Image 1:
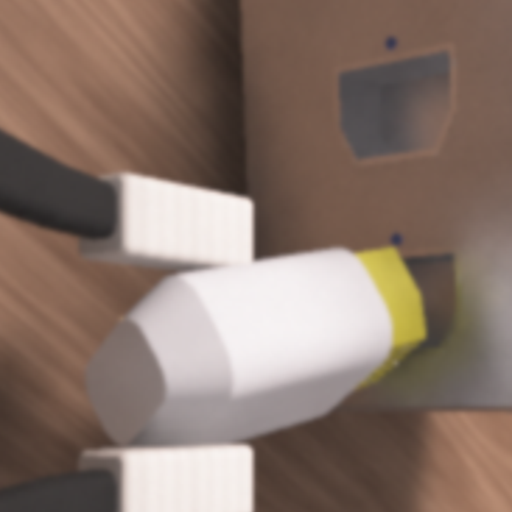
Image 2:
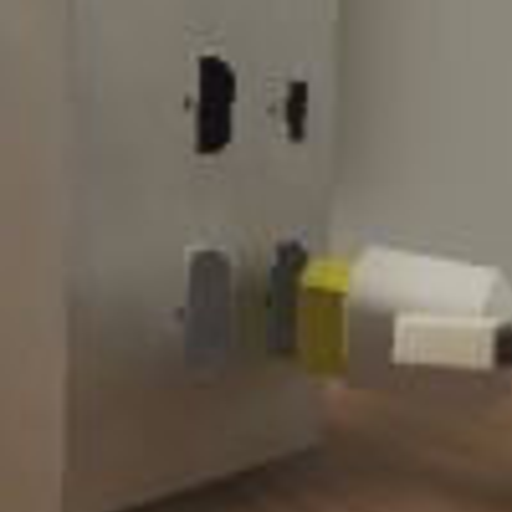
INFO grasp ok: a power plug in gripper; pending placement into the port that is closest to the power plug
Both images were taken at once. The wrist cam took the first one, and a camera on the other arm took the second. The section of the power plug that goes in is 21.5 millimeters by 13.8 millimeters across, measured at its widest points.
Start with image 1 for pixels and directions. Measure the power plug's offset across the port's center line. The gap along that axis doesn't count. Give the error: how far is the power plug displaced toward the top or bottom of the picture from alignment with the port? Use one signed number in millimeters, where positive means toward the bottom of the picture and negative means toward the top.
+3.0 mm

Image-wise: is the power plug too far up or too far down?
Too far down

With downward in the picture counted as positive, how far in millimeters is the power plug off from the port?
+3.0 mm

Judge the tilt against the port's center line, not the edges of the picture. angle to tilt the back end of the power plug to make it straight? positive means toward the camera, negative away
+6.8°

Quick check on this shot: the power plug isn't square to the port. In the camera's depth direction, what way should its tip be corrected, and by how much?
Away from the camera, 6.8°

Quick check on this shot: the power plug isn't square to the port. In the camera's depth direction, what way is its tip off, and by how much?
Toward the camera, 6.8°

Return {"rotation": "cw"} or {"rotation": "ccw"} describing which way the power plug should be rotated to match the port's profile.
{"rotation": "cw"}

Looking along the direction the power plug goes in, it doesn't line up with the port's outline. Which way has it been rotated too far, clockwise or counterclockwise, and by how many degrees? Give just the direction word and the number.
counterclockwise 28.4

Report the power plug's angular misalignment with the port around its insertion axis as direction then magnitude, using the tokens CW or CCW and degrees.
CCW 28.4

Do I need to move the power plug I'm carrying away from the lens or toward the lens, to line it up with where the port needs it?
I need to move it toward the lens.

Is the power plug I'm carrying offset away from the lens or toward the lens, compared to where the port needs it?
It's offset away from the lens.

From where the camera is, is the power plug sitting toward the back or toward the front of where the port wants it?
back

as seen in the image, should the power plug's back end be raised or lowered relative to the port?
it should be raised.

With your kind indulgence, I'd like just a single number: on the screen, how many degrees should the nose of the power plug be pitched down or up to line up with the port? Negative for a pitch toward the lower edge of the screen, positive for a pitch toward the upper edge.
-11.5°

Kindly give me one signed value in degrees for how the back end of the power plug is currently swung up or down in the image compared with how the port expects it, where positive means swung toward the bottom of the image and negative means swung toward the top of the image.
+11.5°
